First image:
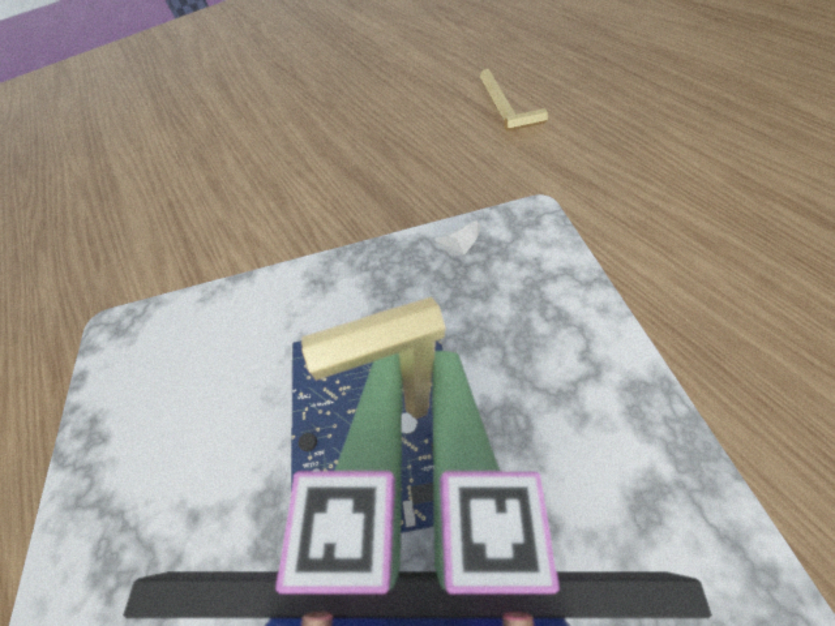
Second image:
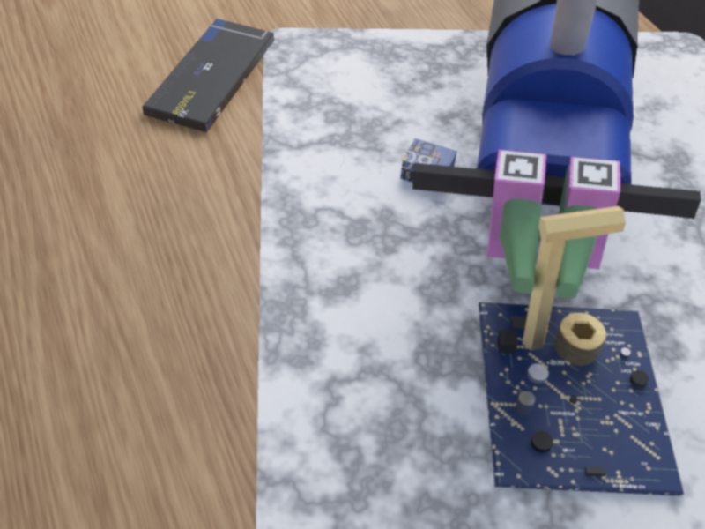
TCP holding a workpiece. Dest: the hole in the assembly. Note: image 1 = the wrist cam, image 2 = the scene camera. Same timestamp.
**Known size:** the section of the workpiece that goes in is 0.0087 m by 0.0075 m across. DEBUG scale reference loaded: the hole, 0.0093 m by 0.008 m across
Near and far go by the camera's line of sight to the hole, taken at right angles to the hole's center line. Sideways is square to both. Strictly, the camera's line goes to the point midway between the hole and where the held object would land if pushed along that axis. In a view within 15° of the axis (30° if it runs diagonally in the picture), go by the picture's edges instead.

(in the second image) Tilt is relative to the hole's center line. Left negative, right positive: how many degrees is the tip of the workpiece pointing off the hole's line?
5°
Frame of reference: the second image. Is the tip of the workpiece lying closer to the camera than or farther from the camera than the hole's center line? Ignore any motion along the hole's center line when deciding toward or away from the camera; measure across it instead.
closer
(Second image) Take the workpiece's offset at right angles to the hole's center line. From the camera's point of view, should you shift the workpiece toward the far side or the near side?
The far side
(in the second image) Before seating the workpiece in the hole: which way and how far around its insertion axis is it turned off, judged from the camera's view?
counterclockwise 10°
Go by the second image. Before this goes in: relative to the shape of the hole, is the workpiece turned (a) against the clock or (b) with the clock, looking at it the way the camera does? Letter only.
a
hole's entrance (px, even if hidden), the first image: [360, 469]
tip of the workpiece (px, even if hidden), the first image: [417, 407]
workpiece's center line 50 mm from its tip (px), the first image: [417, 348]
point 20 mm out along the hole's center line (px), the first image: [345, 463]
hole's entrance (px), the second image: [583, 330]
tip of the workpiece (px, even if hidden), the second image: [533, 342]
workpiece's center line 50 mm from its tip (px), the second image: [551, 253]
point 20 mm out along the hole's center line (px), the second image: [596, 298]
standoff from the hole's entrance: 10.2 mm
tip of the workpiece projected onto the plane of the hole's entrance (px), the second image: [527, 357]
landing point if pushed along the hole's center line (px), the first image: [420, 414]
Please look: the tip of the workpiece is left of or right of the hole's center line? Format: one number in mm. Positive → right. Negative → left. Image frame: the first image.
21.2
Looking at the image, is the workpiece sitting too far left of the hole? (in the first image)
No
